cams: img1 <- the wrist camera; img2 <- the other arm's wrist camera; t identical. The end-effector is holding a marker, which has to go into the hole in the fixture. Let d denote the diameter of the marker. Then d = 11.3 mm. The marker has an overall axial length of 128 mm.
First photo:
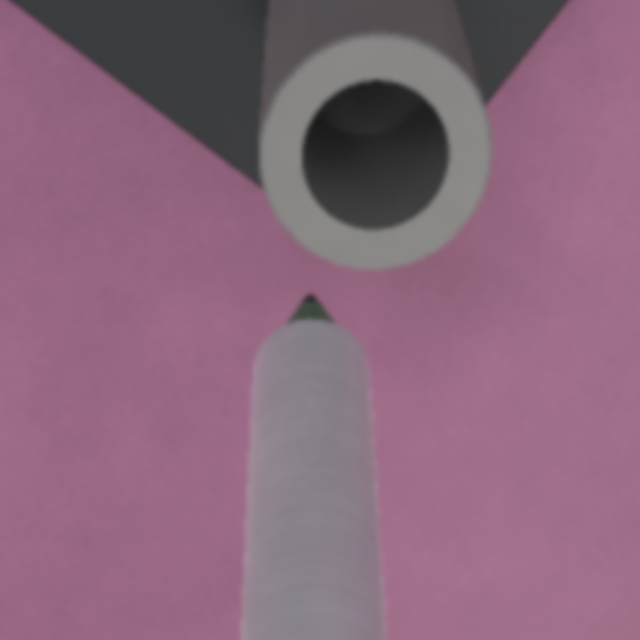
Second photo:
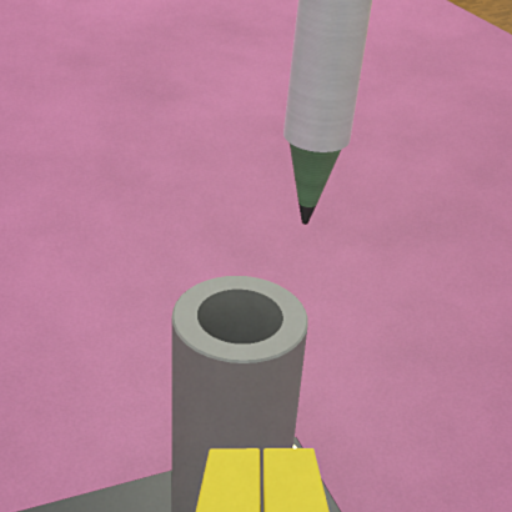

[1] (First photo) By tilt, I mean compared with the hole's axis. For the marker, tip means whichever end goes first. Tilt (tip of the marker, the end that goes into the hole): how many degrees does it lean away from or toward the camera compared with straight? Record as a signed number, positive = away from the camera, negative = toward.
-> -3°

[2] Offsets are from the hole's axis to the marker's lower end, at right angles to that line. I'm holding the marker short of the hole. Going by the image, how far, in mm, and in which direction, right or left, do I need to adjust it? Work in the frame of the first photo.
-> 8 mm, right

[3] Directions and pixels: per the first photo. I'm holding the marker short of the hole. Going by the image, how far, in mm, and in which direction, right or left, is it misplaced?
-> 8 mm, left

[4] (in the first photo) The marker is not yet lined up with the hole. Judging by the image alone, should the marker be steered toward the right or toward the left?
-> Toward the right

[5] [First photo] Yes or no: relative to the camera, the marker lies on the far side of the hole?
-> Yes

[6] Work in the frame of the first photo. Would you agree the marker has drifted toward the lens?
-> No
